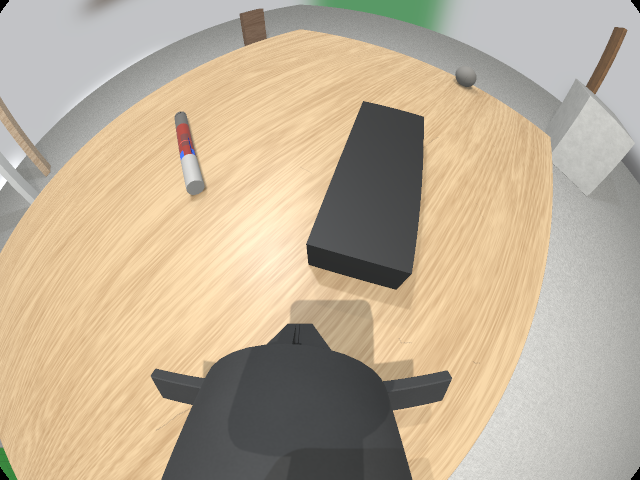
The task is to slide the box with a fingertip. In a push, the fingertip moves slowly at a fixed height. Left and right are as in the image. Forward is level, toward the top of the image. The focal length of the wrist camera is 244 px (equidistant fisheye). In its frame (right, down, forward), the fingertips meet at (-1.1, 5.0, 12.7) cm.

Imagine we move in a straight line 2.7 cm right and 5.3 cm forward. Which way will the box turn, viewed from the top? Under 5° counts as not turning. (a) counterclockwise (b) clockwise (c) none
c

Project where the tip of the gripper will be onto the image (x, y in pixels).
(345, 246)

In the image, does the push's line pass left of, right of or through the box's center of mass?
Through it
